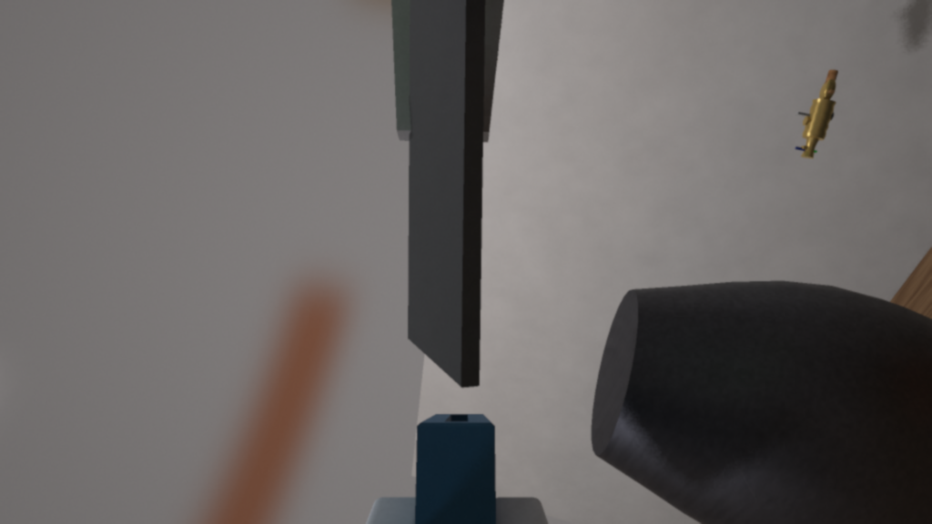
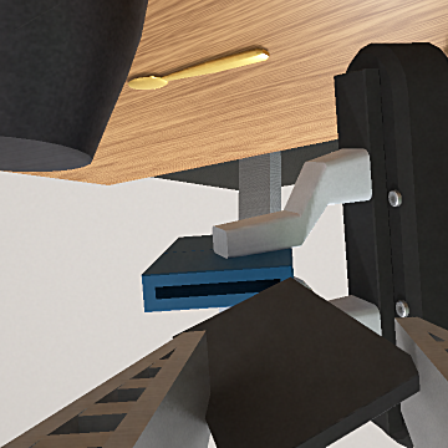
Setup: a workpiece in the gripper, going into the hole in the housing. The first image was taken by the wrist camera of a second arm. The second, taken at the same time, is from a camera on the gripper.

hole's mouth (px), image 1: (458,417)
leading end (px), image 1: (437,359)
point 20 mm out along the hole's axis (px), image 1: (458,297)
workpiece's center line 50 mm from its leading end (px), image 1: (440,38)
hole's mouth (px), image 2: (218,289)
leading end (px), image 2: (234,310)
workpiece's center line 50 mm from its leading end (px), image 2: (300,386)
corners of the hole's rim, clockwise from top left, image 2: (154,287), (280,278), (281,290), (155,299)
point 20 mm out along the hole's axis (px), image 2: (208,312)
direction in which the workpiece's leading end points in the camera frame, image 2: [-0.28, 0.00, 0.96]
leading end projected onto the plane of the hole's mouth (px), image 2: (237,300)
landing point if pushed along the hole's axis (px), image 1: (436,418)

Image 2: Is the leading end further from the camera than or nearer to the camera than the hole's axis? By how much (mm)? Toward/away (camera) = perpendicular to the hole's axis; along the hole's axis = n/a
further, 1 mm

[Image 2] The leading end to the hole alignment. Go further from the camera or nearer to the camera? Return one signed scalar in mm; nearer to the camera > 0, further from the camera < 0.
1

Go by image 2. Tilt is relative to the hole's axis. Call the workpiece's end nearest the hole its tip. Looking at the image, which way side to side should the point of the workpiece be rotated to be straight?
Right

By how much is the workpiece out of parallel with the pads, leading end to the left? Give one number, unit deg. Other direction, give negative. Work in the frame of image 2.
18

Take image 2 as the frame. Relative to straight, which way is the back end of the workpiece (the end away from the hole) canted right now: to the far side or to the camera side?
Camera side

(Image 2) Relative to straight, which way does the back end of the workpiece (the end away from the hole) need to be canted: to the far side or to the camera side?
Far side

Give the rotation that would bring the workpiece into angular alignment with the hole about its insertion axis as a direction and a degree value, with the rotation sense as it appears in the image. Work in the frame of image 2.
clockwise 19 deg

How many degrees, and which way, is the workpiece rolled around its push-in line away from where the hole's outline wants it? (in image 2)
19° counterclockwise.

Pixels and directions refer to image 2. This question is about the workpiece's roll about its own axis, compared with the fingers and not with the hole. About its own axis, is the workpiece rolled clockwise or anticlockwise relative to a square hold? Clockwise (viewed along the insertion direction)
anticlockwise

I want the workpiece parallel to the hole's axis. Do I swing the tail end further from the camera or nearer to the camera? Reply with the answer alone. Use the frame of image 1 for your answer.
further

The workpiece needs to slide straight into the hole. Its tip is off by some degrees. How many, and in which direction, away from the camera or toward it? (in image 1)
18 degrees, away from the camera.
